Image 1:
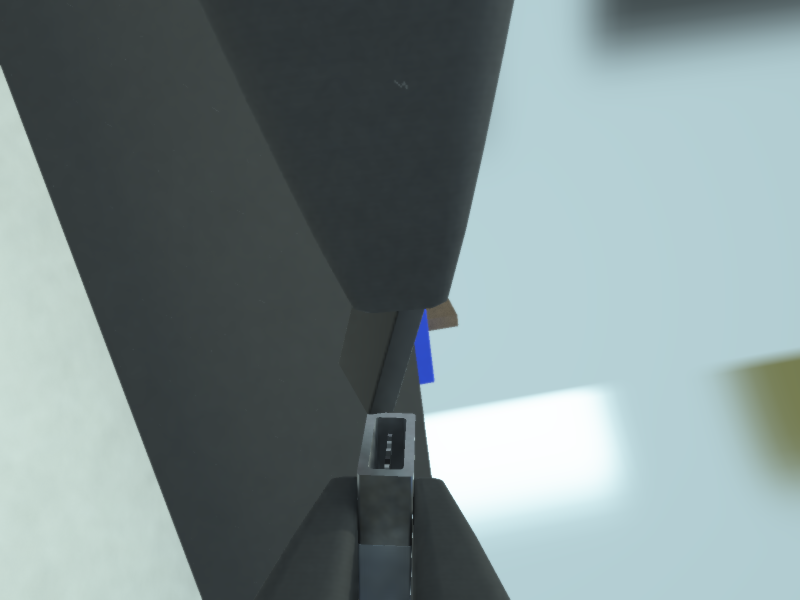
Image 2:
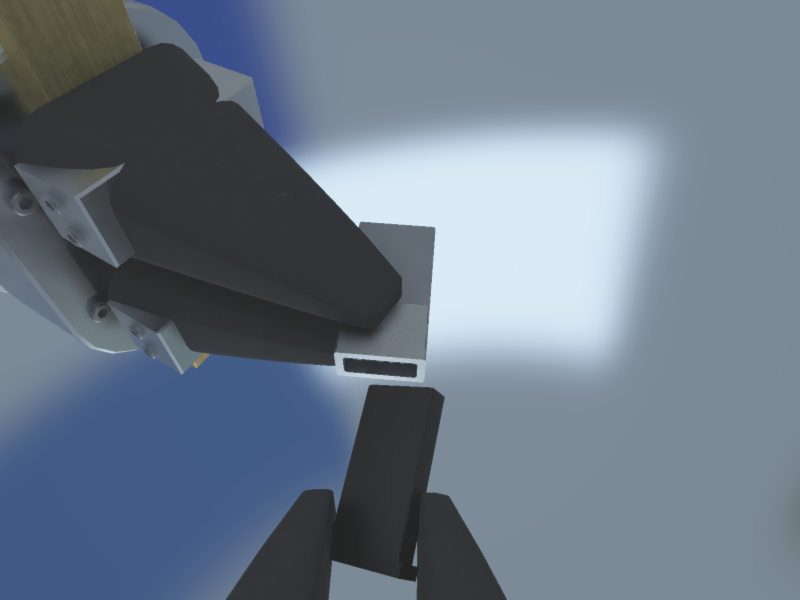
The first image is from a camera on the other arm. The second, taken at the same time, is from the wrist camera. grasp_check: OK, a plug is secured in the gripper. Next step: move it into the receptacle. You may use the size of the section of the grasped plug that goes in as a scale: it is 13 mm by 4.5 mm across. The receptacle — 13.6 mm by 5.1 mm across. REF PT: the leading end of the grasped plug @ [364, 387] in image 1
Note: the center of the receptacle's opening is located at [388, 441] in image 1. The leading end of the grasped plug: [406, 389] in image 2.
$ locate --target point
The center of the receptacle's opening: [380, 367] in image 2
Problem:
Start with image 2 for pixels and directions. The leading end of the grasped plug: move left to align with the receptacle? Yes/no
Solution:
yes
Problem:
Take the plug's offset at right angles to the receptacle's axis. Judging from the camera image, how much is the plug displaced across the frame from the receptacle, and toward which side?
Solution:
5 mm toward the right
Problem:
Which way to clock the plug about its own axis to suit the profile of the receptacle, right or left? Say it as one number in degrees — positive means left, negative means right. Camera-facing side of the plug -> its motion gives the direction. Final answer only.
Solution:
-29.4
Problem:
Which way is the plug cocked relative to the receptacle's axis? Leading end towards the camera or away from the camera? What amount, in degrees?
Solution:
13.8 deg towards
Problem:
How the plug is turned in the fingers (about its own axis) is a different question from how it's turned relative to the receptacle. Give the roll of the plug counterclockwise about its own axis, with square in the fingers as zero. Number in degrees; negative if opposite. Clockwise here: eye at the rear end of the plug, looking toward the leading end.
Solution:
31.4
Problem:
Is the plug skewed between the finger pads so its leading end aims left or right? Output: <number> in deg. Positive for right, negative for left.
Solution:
10.9
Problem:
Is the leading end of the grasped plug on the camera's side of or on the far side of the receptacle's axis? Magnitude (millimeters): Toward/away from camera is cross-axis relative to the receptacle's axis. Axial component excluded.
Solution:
4 mm to the camera's side
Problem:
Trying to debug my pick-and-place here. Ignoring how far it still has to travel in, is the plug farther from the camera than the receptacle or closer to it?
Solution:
Closer
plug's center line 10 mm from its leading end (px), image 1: [378, 334]
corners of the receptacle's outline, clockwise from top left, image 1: [375, 417], [406, 418], [403, 469], [367, 468]
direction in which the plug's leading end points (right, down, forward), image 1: [-0.24, 0.86, 0.46]
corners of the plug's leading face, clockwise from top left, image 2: [368, 383], [433, 386], [446, 396], [381, 392]
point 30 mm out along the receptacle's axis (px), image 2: [357, 540]
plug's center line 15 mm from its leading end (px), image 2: [386, 480]
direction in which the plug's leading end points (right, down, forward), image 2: [0.22, -0.89, 0.41]
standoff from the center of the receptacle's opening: 6 mm
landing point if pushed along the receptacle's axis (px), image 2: [409, 358]
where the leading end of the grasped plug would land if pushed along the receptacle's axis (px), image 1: [365, 421]
